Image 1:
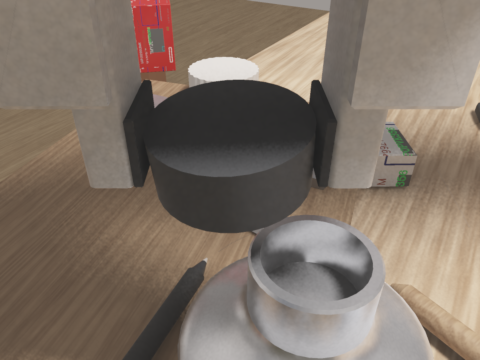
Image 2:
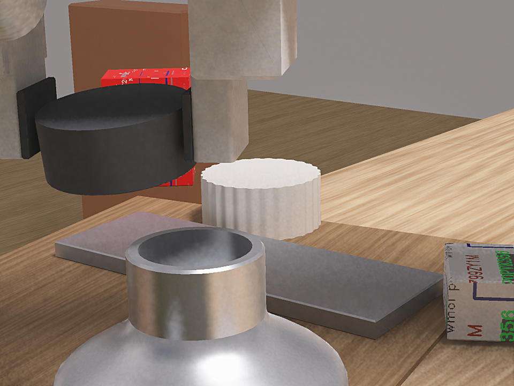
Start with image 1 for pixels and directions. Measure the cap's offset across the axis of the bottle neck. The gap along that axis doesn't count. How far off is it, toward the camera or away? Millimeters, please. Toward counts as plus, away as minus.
-8 mm
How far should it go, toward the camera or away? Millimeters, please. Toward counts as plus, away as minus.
+8 mm
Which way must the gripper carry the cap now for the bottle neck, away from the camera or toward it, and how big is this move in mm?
Toward the camera, 8 mm.
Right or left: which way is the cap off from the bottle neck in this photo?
It's off to the left.
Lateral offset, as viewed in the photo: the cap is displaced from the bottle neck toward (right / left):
Left
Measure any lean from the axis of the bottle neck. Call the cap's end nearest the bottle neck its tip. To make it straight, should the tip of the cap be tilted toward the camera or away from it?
The tip should be tilted 7° toward the camera.
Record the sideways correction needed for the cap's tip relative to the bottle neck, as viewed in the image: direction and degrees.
Left, 3°
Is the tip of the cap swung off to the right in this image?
Yes.
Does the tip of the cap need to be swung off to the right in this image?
No.
